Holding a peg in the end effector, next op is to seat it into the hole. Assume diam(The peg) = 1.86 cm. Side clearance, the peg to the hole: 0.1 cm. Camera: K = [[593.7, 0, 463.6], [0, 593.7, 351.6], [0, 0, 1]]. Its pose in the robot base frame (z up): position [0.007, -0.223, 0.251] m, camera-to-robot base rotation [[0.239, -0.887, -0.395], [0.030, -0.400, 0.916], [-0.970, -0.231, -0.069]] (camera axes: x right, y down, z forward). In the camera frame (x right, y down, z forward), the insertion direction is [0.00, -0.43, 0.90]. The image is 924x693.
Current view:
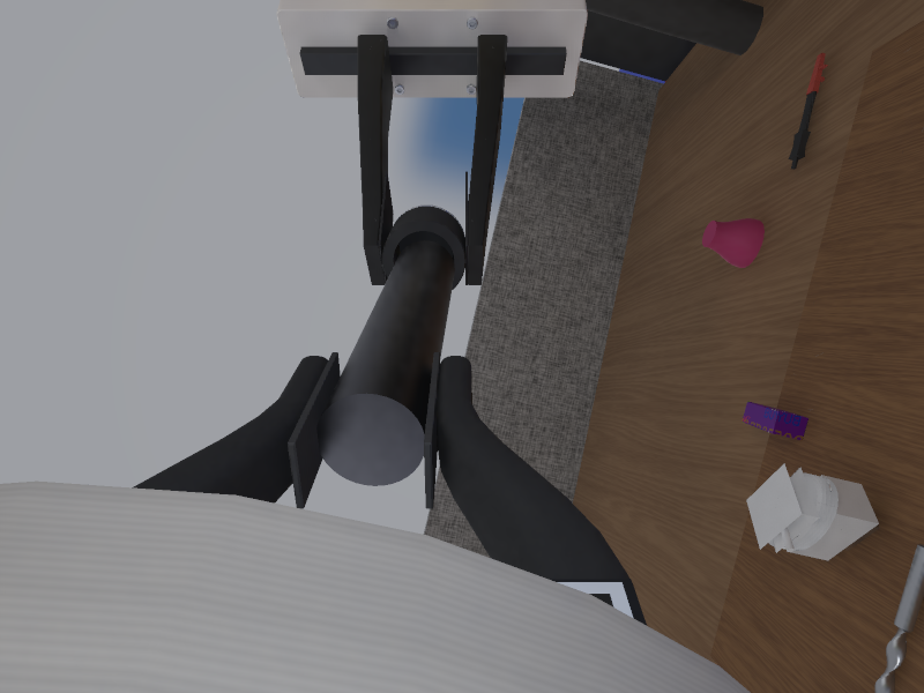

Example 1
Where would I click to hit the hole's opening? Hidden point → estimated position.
(423, 261)

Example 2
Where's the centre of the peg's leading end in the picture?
(425, 269)

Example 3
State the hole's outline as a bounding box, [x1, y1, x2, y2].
[393, 231, 454, 289]

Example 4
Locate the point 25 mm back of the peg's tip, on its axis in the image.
(416, 297)

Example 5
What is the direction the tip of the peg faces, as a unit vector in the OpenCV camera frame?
[0.04, -0.43, 0.90]

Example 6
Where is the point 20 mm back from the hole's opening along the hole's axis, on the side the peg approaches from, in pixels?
(419, 280)

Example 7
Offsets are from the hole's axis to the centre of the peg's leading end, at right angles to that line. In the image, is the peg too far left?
No

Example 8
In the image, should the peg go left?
Yes

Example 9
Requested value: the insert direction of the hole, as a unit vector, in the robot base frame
[0.02, 1.00, 0.04]

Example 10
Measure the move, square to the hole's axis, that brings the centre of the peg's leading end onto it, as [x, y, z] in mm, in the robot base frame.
[-1.7, 0.0, 1.0]

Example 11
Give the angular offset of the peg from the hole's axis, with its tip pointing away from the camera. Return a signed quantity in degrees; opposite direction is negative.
-1

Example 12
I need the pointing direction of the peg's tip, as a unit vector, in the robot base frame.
[0.03, 1.00, 0.00]

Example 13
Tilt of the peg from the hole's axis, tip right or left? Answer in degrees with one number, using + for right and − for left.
2

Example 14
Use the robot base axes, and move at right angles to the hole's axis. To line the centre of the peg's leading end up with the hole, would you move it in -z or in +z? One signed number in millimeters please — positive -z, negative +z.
-1.0

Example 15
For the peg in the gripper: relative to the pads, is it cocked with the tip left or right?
Right

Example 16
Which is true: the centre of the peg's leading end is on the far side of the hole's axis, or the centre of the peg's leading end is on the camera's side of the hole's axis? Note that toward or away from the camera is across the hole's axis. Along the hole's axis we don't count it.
Camera's side

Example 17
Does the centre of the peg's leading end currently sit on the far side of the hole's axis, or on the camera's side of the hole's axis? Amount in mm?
1.7 mm to the camera's side

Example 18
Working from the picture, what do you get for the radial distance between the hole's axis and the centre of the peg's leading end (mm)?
2.0
